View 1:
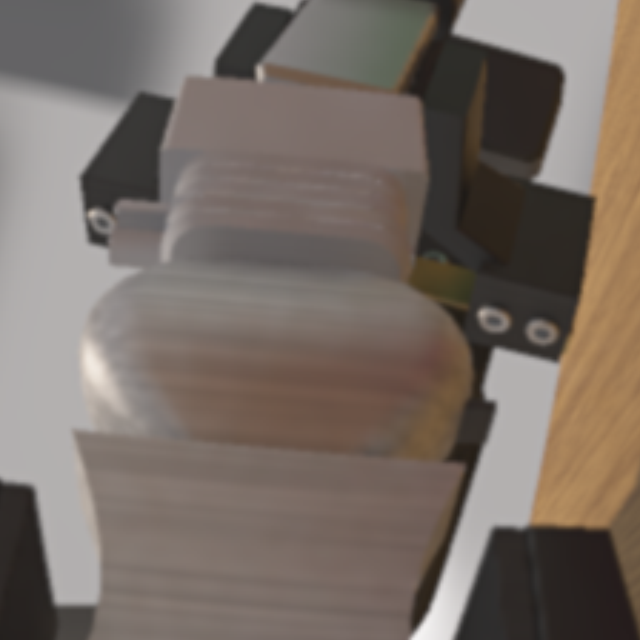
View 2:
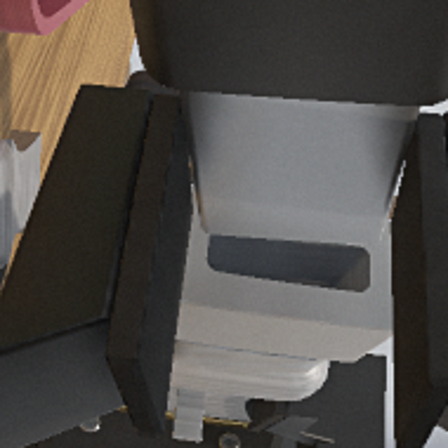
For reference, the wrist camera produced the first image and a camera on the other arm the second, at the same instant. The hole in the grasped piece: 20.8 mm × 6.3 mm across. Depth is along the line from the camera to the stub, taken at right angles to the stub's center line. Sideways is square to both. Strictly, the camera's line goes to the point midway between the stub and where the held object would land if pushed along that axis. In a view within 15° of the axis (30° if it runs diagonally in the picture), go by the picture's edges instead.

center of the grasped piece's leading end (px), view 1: (297, 137)
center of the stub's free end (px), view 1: (322, 97)
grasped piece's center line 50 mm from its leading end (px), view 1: (270, 420)
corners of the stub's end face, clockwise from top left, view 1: (262, 74), (386, 101), (383, 120), (261, 93)
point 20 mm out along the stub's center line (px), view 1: (277, 169)
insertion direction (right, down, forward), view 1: [0.26, -0.60, 0.76]
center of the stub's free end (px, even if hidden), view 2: (291, 222)
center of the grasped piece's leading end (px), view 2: (290, 259)
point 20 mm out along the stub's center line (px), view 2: (288, 280)
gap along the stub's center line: 11 mm
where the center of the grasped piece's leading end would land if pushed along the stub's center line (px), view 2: (293, 224)
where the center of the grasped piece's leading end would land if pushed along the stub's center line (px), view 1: (321, 98)

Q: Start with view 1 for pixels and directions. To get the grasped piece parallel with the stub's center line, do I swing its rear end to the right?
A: no

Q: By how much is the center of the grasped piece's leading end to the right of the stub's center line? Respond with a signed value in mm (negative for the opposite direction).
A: 0

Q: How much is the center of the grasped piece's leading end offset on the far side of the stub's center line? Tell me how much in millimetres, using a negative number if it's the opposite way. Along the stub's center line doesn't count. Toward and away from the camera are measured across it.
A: 0

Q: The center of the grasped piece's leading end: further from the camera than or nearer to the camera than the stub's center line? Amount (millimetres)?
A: 0 mm

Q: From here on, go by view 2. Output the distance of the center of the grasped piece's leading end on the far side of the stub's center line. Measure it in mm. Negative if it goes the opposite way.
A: 0
